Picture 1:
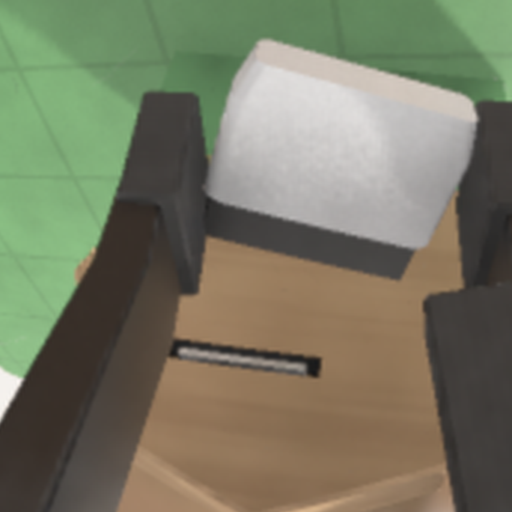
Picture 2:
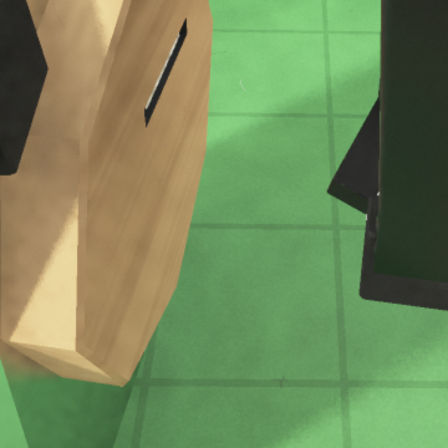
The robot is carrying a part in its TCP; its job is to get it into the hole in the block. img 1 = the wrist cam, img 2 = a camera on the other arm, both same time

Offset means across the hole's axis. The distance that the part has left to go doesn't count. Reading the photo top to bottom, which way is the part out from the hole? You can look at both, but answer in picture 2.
Toward the bottom
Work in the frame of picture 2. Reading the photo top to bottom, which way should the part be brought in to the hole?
Toward the top
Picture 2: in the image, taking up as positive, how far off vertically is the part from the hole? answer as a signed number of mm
-7.0 mm
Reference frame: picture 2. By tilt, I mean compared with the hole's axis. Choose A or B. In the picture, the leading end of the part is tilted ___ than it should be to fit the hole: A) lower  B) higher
B
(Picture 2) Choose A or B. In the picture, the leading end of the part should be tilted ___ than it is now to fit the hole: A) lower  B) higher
A
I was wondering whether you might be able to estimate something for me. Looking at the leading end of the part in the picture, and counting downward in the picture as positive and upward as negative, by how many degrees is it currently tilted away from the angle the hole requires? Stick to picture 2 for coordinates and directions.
-22°
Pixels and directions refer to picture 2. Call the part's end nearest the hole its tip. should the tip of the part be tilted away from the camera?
no
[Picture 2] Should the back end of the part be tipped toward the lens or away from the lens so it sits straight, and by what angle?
Away from the lens, 2°
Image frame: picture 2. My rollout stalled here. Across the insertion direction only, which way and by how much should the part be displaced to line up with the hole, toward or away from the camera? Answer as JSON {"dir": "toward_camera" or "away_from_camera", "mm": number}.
{"dir": "away_from_camera", "mm": 10.6}
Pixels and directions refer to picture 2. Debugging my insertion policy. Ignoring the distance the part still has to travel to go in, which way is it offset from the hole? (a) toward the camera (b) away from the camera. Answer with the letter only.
a
